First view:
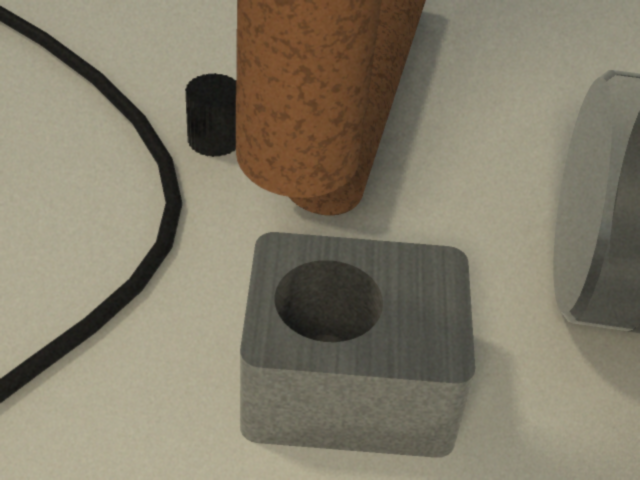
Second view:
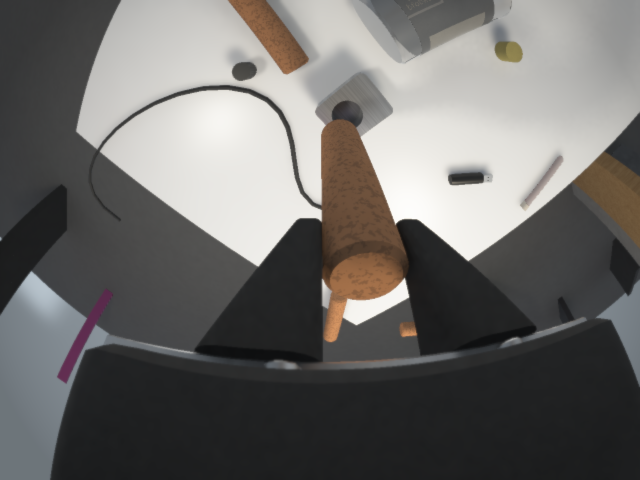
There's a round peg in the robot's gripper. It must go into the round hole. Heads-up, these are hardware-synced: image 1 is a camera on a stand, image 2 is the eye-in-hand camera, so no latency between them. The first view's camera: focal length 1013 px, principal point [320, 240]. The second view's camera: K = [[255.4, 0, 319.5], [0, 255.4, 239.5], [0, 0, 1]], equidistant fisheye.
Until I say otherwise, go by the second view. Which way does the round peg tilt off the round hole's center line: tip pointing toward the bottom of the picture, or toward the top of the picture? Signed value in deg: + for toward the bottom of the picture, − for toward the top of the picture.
-2.4

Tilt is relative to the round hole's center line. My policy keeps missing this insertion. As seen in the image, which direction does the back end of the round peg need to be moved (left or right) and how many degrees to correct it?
Left, 3.3 degrees

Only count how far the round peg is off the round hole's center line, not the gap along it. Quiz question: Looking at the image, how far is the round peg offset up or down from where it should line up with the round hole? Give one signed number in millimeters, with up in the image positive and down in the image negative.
-5.9 mm

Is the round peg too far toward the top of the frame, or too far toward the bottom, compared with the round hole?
Too far toward the bottom

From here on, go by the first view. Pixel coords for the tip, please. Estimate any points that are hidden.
[297, 159]

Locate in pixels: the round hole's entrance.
[328, 299]

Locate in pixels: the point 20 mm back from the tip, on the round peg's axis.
[303, 78]

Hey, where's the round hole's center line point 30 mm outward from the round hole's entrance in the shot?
[338, 198]

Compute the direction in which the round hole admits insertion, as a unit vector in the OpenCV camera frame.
[-0.06, 0.70, 0.71]

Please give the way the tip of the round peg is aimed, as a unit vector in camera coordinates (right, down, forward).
[-0.07, 0.65, 0.76]

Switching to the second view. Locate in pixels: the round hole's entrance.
[347, 115]

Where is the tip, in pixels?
[339, 136]

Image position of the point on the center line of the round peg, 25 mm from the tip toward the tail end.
[342, 150]

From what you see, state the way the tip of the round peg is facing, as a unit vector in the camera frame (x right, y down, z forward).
[0.00, -0.66, 0.75]

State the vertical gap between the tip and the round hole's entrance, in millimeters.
39.5

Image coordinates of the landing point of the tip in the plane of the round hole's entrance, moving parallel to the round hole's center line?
[339, 122]

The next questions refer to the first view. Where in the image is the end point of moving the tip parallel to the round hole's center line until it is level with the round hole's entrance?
[289, 297]

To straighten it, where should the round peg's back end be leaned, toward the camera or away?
It should be leaned away from the camera.

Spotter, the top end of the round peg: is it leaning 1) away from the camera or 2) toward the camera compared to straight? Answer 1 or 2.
2
